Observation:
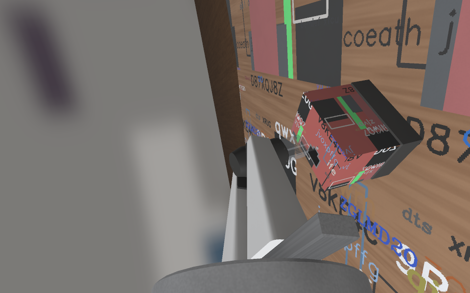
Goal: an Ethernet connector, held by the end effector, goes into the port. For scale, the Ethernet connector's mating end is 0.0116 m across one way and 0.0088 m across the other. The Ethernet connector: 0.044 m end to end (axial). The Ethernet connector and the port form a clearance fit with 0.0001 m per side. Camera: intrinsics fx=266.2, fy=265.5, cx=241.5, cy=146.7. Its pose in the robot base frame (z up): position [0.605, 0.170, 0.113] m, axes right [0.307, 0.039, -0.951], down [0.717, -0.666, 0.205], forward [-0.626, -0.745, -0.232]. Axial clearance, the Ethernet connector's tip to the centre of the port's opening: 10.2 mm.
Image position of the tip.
(301, 145)

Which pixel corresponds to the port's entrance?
(313, 156)

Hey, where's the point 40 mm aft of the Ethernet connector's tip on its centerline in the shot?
(240, 162)

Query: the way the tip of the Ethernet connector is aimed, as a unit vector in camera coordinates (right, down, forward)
[0.88, -0.23, 0.42]

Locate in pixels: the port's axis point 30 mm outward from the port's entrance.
(268, 166)

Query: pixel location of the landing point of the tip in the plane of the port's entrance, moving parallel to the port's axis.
(317, 141)

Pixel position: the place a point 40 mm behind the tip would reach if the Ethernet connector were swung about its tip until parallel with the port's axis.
(235, 160)

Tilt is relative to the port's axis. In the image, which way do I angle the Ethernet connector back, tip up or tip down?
Tip down

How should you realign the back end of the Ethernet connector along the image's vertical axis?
Tilt it up

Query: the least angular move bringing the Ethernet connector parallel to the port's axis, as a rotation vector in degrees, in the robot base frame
[7, -9, 0]

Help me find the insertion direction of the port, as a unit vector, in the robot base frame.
[0.00, 0.00, -1.00]

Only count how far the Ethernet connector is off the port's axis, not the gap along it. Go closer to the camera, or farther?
Farther.

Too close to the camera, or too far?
Too close.

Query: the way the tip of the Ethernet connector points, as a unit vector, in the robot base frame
[-0.16, -0.13, -0.98]

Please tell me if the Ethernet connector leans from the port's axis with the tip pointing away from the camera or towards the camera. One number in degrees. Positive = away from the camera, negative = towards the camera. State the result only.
11
